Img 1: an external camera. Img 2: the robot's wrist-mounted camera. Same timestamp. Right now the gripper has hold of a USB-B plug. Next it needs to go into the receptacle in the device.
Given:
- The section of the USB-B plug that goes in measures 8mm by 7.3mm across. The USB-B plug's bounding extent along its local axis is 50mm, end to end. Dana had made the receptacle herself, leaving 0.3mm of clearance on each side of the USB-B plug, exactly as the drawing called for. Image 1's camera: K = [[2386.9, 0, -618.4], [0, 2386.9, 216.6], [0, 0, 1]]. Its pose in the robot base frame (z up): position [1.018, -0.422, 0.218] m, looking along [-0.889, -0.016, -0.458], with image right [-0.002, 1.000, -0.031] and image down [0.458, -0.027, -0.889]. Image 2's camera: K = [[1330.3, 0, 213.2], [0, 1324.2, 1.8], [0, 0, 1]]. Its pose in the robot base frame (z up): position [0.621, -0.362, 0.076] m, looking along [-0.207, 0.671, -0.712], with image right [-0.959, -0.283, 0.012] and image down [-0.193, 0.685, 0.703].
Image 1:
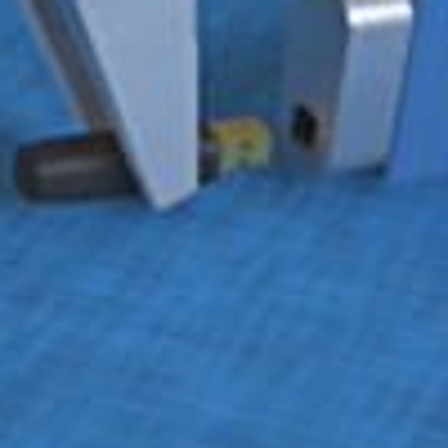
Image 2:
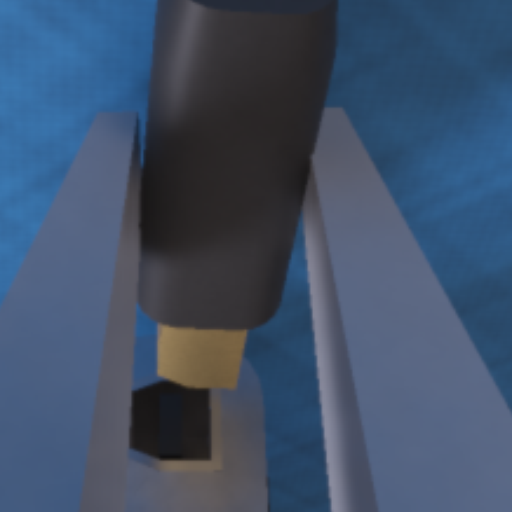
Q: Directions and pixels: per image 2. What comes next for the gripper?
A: Tilt the USB-B plug's rear end 4.1 degrees left, pivoting on its tip. Shift the USB-B plug 2 mm left and 3 mm towards the camera. Then slide it straight in.
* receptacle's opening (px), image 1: (304, 127)
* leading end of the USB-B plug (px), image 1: (261, 142)
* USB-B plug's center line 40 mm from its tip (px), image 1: (73, 168)
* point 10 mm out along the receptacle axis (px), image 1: (259, 135)
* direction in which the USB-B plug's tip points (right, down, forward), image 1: [0.98, -0.13, 0.15]
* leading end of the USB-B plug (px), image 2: (196, 351)
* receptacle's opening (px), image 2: (170, 419)
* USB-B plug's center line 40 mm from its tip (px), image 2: (240, 59)
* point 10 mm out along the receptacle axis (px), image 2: (170, 366)
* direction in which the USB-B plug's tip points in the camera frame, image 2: [-0.09, 0.72, 0.68]
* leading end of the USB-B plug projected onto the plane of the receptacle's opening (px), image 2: (195, 390)
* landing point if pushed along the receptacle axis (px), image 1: (294, 137)
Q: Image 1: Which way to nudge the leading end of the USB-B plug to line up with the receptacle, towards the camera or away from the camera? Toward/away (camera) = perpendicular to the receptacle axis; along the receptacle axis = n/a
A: towards
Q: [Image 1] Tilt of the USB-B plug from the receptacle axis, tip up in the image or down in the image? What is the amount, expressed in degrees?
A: down, 1.0 degrees
